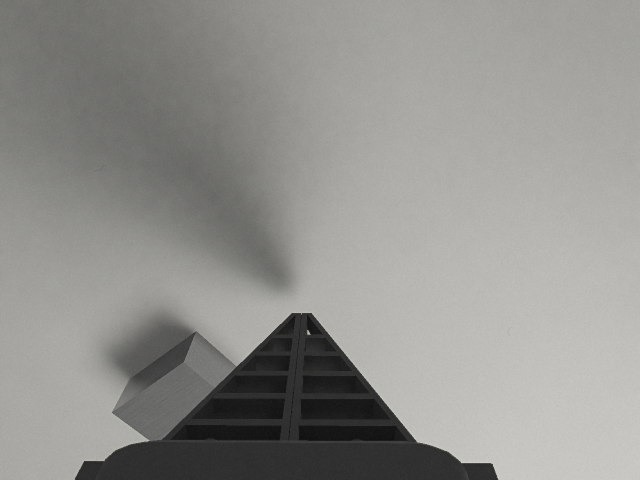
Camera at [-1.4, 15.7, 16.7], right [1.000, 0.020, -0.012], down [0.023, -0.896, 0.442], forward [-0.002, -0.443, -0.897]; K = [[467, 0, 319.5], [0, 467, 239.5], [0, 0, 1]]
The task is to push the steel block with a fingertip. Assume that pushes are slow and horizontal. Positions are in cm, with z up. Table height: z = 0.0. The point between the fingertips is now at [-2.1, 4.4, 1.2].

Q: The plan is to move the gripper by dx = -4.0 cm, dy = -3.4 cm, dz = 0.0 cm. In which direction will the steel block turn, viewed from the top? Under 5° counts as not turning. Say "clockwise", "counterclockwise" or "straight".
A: straight

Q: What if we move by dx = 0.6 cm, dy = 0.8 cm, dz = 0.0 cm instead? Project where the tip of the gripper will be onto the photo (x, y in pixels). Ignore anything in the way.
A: [316, 304]

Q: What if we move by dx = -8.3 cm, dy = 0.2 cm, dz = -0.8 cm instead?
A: [104, 300]

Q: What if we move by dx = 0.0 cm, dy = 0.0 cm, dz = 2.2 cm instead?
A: [299, 356]
